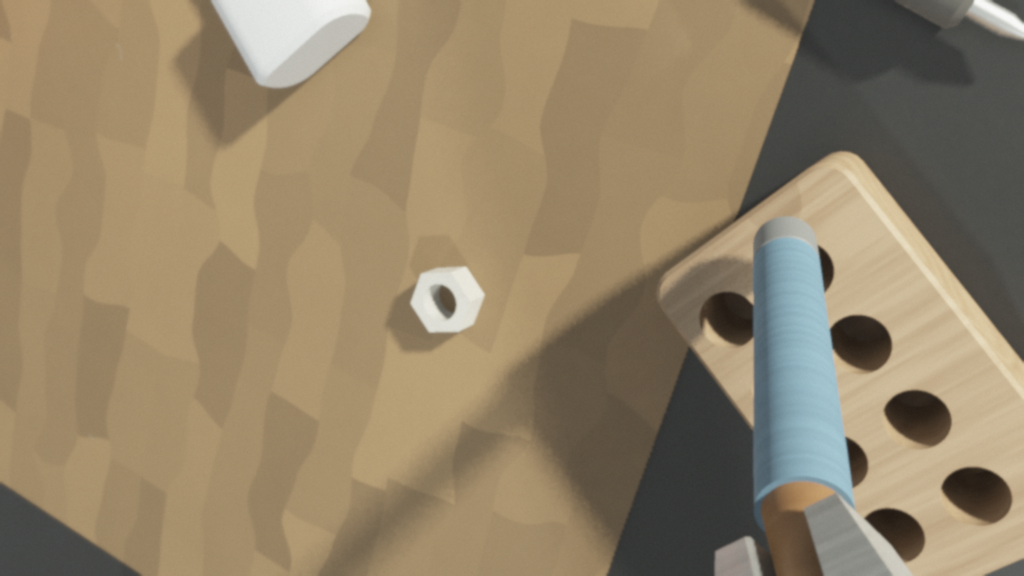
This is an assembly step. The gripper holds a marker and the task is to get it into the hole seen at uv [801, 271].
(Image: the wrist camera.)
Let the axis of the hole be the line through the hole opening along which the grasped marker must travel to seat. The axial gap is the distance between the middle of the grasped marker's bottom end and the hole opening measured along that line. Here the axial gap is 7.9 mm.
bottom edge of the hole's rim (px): (799, 300)
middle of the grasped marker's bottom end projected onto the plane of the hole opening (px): (789, 236)

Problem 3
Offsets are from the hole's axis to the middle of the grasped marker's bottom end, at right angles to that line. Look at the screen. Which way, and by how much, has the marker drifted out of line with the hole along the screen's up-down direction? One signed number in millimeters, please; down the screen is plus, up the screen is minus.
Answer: -8 mm
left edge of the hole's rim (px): (769, 268)
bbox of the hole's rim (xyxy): [769, 240, 834, 301]
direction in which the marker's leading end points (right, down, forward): [0.24, -0.49, 0.84]

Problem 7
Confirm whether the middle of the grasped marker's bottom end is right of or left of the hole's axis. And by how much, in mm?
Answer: 3 mm left
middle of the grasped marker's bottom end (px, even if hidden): (784, 241)
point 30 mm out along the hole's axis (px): (783, 299)

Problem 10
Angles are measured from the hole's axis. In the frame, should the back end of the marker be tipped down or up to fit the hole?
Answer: up

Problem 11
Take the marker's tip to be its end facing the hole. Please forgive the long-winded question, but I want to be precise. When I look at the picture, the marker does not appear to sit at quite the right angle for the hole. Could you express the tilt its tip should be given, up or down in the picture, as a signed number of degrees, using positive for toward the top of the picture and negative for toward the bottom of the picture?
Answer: -17.0°

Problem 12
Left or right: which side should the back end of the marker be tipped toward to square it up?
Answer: Left
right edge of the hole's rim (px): (834, 273)
